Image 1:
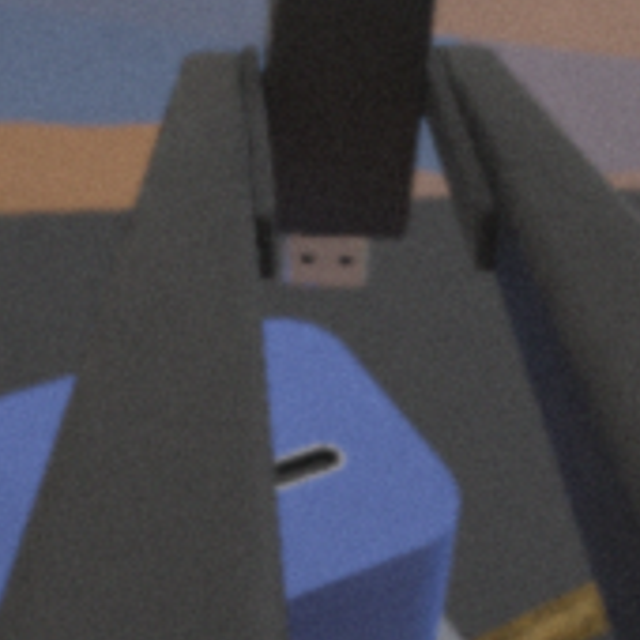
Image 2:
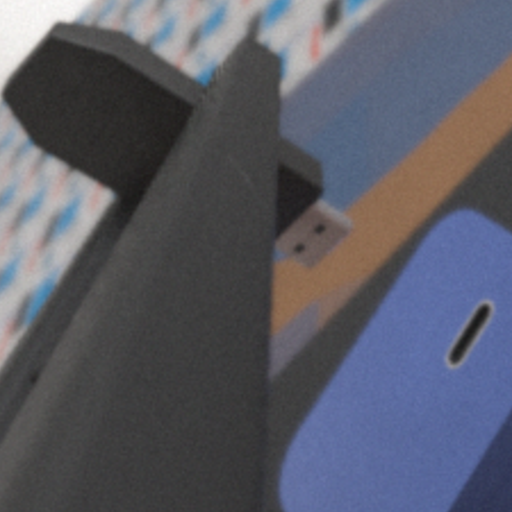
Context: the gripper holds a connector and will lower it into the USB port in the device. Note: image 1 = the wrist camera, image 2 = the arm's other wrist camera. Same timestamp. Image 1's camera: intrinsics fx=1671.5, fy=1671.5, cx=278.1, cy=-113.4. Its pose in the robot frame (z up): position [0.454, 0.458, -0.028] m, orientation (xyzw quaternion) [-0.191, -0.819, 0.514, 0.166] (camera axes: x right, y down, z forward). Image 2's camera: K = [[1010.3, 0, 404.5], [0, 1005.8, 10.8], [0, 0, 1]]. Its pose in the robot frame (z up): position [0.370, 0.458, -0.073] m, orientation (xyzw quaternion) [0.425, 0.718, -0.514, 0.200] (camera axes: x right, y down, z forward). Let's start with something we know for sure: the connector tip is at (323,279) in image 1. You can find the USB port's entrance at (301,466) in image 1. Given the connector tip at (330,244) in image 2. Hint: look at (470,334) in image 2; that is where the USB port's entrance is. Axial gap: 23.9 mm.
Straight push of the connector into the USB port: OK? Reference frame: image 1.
Not yet. Turn the connector 26° counterclockwise, as seen from its rear end. Then guide it straight in.

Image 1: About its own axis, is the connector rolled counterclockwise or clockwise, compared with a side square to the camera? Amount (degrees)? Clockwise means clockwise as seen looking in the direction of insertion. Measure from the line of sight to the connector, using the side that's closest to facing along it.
8° counterclockwise
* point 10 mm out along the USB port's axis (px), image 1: (309,390)
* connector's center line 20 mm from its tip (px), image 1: (340,103)
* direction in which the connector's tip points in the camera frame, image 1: [-0.07, 0.91, 0.42]
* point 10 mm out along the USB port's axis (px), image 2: (413,298)
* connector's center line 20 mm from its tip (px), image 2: (194,160)
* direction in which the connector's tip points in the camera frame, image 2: [0.73, 0.56, 0.39]
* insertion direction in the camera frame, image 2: [0.72, 0.57, 0.39]
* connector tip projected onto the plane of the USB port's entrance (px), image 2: (471,333)
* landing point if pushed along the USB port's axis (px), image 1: (303,466)

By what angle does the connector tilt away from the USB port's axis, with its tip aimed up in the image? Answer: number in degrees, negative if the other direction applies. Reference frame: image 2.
0
